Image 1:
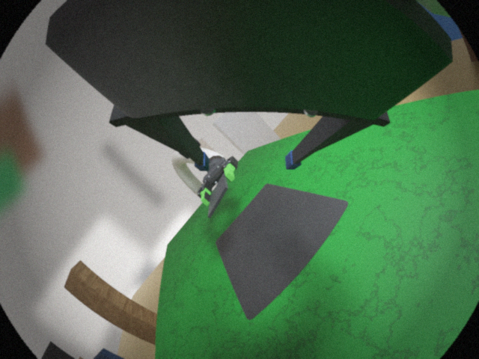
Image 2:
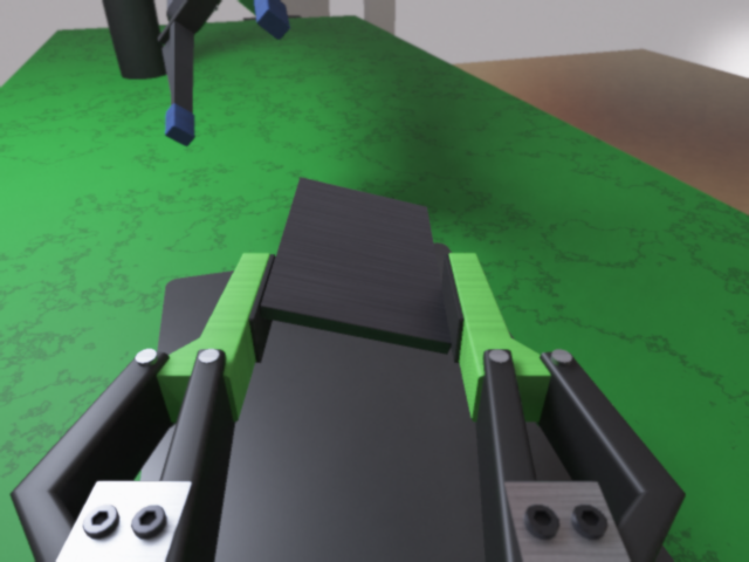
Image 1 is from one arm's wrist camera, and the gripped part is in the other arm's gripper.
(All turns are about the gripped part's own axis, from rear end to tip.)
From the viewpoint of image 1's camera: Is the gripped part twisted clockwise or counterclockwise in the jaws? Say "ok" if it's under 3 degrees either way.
Counterclockwise
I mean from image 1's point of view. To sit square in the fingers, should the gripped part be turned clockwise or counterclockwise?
Clockwise
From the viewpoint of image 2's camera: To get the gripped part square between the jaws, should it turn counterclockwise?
Yes
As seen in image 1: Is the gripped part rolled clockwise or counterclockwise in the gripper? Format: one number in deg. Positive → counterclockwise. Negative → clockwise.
+15
